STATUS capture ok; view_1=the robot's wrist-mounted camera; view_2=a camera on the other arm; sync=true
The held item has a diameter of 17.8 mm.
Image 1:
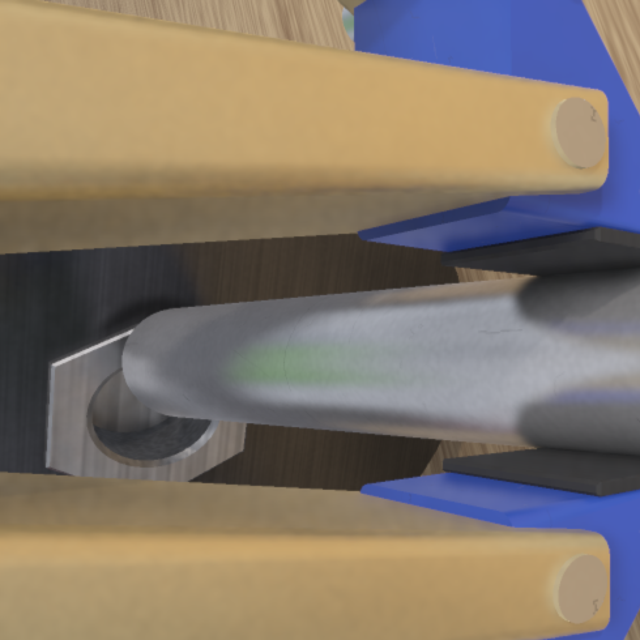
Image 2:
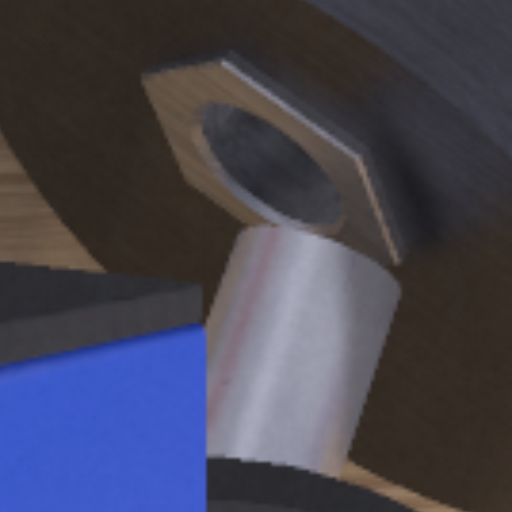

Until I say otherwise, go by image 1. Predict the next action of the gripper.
Swing the held item's back end 11 degrees left and 14 degrees down in the image, pivoting on its tip. Move the held item 4.9 mm left and 9.2 mm down in the image. Then push it straight in.
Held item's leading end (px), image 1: (184, 362)
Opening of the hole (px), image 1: (158, 412)
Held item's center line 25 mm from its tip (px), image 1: (264, 362)
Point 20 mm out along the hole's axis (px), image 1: (200, 457)
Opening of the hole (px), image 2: (265, 170)
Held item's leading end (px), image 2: (318, 265)
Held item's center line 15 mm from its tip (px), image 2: (272, 396)
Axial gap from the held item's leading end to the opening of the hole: 4.6 mm
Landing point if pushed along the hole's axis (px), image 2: (342, 234)
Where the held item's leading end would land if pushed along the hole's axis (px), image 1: (174, 354)
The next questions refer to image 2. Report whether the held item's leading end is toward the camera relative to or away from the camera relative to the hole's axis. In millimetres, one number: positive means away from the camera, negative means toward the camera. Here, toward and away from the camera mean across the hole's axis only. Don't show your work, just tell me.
0.4
